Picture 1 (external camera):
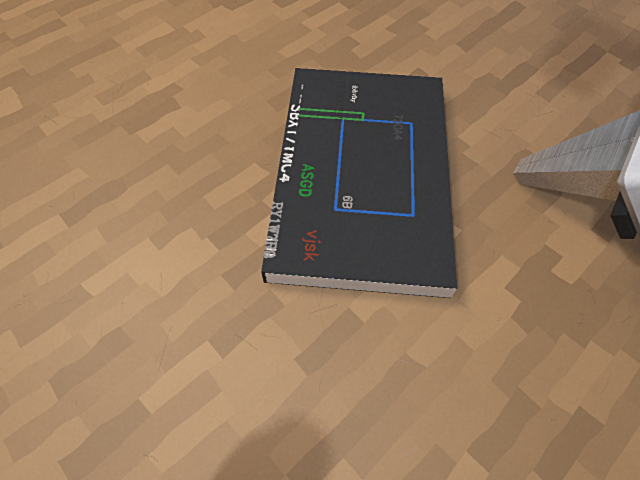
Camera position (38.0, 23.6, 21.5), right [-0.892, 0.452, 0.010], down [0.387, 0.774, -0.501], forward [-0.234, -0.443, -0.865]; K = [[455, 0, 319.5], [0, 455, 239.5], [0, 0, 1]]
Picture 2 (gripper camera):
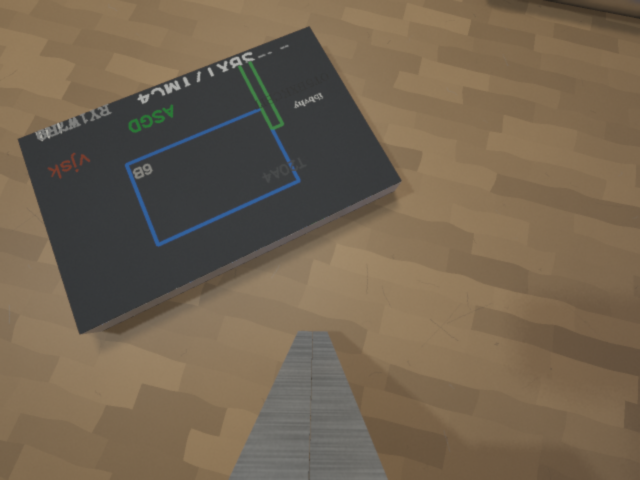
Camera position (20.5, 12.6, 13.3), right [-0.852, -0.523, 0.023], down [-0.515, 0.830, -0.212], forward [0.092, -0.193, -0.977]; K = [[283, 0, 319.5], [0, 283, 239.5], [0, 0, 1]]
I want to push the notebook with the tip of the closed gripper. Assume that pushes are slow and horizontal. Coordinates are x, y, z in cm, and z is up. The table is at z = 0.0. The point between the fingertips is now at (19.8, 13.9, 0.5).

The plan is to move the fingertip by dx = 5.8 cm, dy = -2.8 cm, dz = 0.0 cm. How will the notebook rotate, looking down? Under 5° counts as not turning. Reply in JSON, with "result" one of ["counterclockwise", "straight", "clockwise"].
{"result": "straight"}

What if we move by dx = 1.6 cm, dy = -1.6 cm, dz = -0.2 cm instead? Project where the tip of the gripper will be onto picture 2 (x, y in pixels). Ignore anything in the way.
(300, 285)

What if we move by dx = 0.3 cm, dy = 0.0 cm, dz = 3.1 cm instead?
(304, 342)

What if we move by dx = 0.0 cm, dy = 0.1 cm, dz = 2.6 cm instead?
(311, 347)
